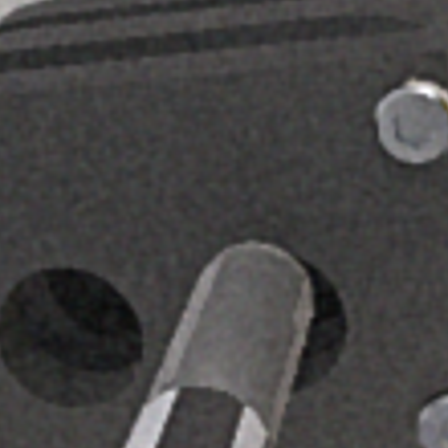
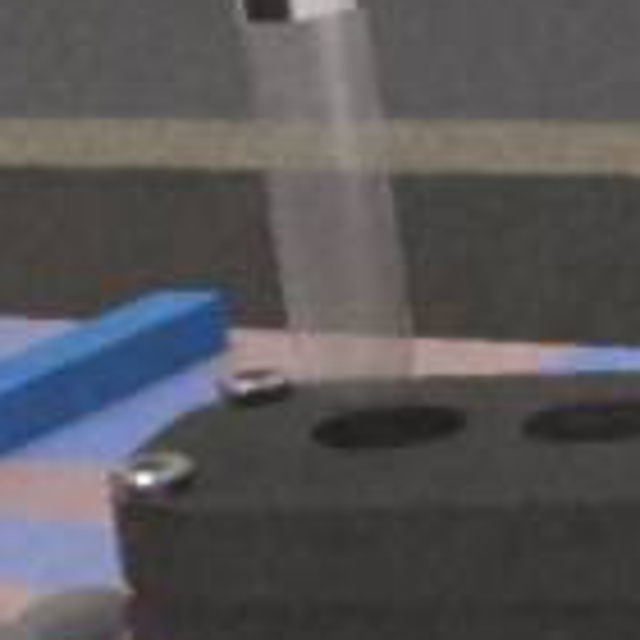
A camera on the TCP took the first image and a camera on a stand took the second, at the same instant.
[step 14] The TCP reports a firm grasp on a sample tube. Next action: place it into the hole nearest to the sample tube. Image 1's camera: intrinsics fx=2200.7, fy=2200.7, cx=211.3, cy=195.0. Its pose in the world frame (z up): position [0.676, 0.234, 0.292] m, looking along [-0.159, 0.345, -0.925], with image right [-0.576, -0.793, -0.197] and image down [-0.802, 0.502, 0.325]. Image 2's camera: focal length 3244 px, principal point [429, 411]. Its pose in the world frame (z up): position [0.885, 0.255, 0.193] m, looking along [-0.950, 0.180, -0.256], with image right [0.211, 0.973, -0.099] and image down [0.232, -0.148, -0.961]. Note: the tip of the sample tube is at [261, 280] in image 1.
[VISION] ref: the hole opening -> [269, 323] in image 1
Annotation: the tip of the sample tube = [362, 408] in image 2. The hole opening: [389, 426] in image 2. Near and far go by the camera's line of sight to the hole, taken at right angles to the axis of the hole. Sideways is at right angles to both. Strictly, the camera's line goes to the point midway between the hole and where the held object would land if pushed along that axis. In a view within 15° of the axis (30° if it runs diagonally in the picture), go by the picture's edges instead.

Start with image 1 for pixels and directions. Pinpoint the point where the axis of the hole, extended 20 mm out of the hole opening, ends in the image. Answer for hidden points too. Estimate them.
[223, 424]

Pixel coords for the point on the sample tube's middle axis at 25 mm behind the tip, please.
[215, 408]

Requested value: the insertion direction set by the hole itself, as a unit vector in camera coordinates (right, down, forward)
[0.20, -0.32, 0.93]

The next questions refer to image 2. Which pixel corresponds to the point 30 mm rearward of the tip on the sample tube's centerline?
[305, 34]

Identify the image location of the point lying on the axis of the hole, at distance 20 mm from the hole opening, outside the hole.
[363, 184]

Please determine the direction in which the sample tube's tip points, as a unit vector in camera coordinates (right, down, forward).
[0.14, 0.96, 0.24]

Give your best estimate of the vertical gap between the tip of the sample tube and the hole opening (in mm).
3 mm

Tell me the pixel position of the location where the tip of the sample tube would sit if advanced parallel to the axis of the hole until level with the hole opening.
[366, 444]

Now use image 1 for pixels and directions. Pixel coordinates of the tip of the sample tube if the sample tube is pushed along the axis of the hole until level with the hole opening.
[267, 268]

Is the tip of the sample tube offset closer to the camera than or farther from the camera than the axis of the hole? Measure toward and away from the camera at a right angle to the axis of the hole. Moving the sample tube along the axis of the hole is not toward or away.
closer

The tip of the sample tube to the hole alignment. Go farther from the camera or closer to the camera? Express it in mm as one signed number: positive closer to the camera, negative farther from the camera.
-4

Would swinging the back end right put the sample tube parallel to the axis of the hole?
no

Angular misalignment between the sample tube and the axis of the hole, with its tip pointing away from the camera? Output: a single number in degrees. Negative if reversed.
1.1

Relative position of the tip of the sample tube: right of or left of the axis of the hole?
left

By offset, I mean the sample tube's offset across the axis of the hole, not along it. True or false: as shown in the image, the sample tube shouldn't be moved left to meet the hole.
True

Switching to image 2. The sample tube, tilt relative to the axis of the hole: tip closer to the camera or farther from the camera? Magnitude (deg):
closer, 1.1°
